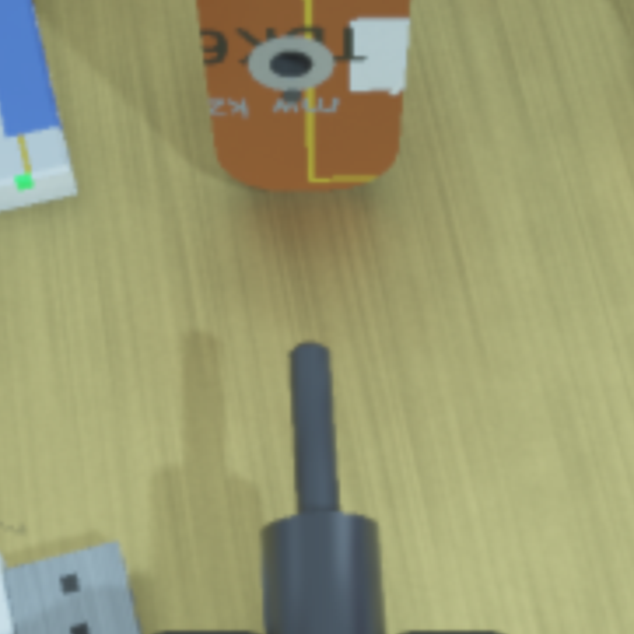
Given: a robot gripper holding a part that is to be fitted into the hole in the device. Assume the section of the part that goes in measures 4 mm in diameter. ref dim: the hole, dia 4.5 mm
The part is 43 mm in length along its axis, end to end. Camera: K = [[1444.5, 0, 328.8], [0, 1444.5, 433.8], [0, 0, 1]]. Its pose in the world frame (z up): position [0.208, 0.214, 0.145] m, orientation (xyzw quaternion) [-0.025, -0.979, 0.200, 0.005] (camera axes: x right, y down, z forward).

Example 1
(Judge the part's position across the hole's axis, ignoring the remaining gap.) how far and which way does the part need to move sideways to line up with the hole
1.1 mm left

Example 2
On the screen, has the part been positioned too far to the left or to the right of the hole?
It has been positioned too far to the right.

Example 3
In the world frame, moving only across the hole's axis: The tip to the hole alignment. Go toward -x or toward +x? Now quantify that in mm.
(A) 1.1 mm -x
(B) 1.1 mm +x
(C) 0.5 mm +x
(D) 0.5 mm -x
B

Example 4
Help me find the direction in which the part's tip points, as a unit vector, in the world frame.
[0.01, -1.00, 0.02]

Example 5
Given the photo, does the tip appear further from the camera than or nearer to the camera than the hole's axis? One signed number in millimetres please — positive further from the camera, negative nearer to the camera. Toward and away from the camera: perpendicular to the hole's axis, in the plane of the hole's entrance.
+0.1

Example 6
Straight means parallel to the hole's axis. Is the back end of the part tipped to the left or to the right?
right
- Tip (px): (309, 348)
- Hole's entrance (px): (291, 64)
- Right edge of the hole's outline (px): (313, 63)
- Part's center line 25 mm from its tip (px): (324, 608)
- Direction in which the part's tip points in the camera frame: [-0.06, -0.93, 0.37]
